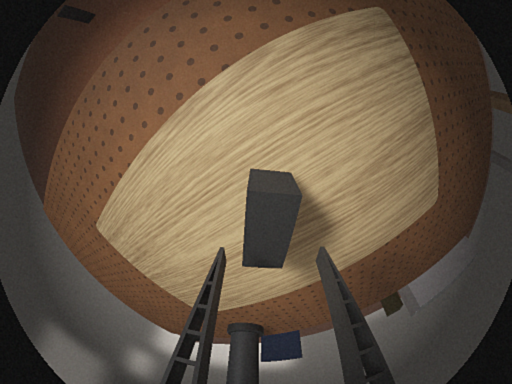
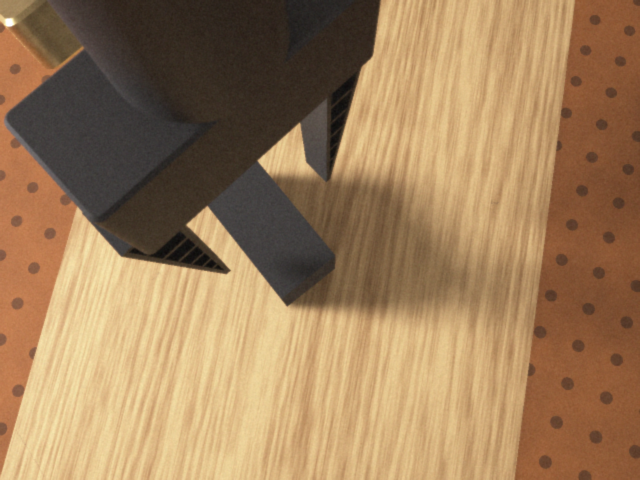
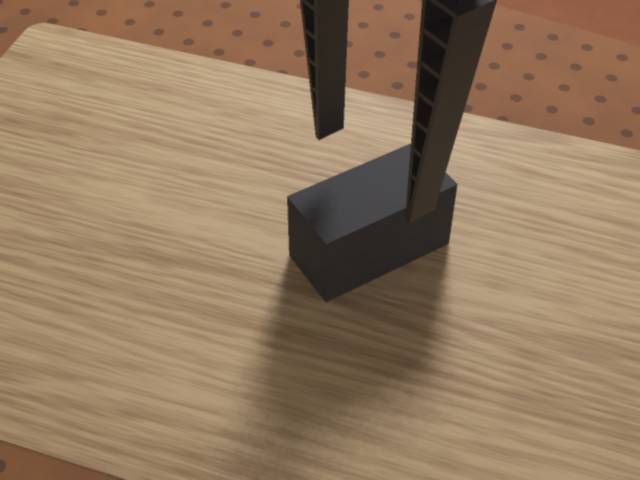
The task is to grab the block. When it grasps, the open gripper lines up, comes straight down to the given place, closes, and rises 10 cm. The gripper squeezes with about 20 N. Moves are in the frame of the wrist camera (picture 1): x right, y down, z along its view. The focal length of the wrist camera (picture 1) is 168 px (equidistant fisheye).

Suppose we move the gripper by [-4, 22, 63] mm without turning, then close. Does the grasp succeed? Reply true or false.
false

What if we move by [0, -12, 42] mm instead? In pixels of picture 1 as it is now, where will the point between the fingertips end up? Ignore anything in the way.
[268, 226]
